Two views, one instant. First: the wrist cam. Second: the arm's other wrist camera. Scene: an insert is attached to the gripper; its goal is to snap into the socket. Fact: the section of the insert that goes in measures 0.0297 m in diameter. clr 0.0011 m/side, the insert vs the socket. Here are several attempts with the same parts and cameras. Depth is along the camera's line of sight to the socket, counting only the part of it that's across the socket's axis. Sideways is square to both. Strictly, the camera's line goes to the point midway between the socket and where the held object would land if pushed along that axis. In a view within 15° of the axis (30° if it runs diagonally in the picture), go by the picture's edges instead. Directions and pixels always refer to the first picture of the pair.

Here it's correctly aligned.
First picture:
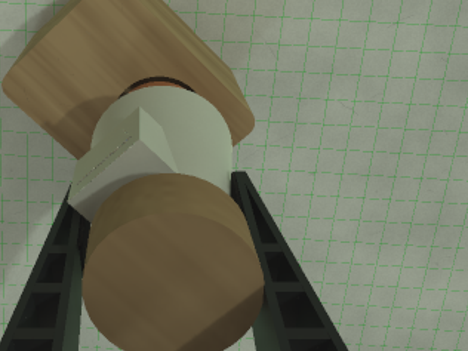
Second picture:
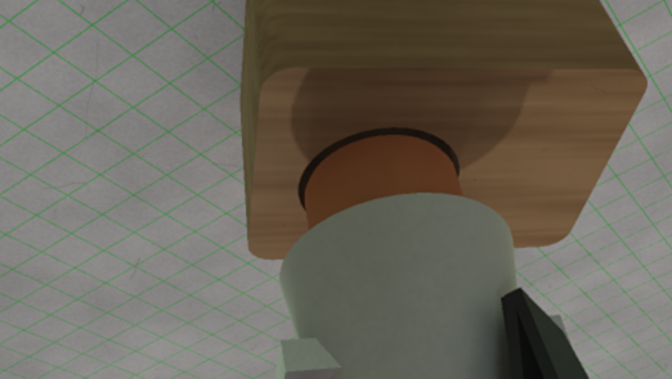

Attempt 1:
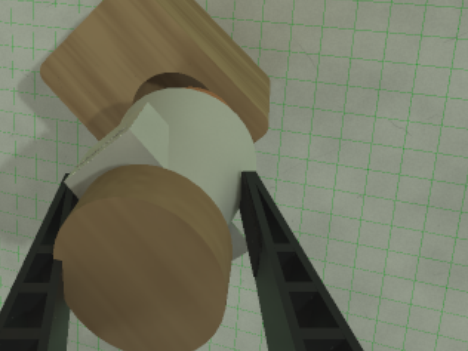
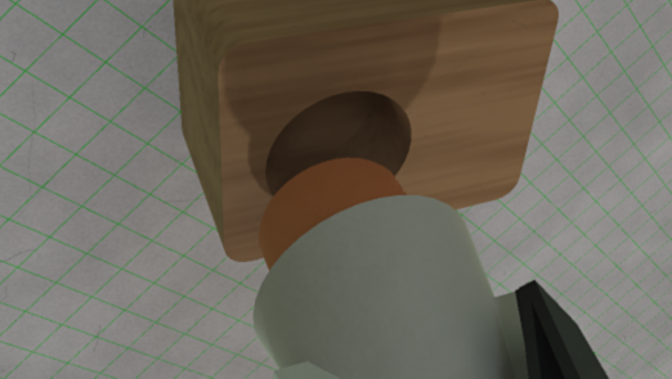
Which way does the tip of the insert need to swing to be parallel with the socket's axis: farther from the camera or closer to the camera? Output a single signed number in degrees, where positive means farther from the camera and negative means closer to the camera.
0
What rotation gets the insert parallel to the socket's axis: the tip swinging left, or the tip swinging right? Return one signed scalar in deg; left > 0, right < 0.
0
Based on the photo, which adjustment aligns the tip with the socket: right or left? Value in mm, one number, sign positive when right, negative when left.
-8

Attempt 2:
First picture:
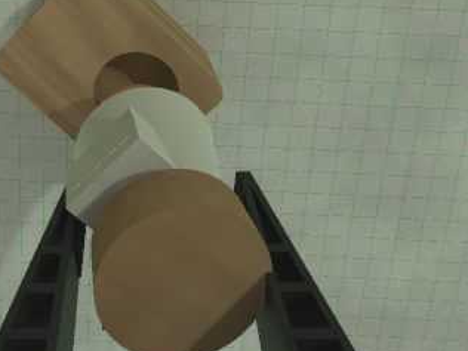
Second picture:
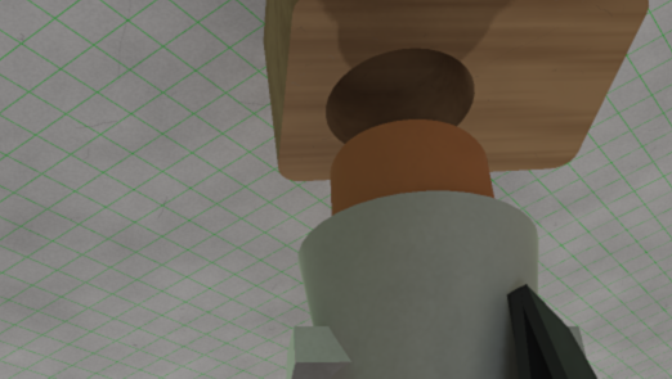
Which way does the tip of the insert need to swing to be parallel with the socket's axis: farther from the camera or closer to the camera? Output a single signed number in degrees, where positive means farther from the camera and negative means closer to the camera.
0
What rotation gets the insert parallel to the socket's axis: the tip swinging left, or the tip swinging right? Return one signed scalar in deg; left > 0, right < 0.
-8
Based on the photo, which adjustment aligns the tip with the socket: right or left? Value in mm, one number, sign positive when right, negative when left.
0

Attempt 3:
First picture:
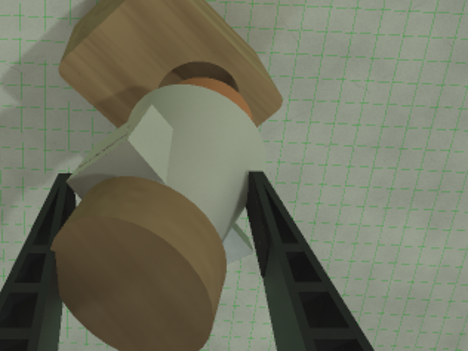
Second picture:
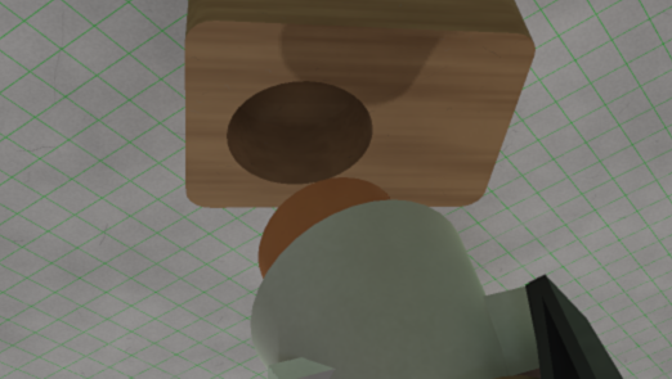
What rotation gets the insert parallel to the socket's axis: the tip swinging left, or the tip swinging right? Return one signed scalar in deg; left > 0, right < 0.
21
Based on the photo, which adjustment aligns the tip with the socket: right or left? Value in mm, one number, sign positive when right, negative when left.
-2
